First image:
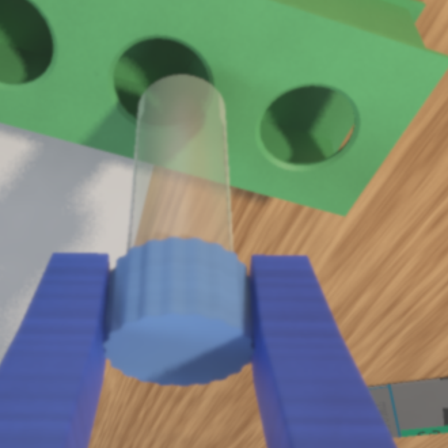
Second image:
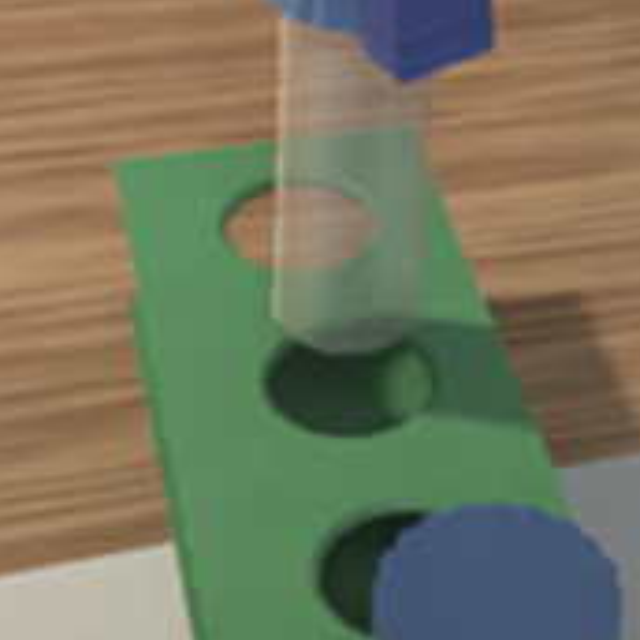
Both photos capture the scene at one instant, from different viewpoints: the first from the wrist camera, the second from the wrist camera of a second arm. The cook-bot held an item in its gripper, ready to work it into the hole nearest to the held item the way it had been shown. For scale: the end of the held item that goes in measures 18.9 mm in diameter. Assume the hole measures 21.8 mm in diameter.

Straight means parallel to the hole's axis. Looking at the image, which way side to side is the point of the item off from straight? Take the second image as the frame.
Left
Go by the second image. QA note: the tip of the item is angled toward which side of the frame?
Left
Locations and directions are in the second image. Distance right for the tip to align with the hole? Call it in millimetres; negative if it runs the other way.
0.6
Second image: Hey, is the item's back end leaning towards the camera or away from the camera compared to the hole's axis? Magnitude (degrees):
away, 5.7°
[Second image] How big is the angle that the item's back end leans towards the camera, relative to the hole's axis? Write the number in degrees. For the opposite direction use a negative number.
-5.7
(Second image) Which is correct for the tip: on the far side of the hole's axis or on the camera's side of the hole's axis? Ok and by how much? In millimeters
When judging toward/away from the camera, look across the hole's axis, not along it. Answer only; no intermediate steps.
far side, 5.4 mm
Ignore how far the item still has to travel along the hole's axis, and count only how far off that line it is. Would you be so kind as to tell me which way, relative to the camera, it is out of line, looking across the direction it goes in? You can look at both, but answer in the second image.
Away from the camera
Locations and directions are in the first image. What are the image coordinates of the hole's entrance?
(160, 87)
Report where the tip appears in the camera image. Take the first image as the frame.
(181, 109)
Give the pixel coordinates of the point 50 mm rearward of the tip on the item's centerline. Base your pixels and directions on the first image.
(179, 299)
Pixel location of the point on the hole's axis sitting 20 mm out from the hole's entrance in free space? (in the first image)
(151, 139)
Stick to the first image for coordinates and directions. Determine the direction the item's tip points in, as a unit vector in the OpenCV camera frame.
[0.01, -0.80, 0.60]
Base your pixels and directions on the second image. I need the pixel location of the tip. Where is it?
(345, 317)
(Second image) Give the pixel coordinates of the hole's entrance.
(350, 377)
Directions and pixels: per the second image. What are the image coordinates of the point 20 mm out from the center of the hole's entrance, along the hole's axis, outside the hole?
(348, 256)
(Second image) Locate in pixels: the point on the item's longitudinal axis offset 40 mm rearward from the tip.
(359, 40)
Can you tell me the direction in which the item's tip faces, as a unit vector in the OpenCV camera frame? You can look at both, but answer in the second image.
[-0.08, 0.82, 0.56]
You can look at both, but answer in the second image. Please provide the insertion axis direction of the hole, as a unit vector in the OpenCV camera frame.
[-0.03, 0.76, 0.64]
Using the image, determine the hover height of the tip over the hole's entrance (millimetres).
5.7 mm
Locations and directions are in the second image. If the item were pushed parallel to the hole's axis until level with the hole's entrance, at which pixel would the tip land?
(345, 350)
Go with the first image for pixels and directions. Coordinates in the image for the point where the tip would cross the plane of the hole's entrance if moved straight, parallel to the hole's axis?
(183, 95)
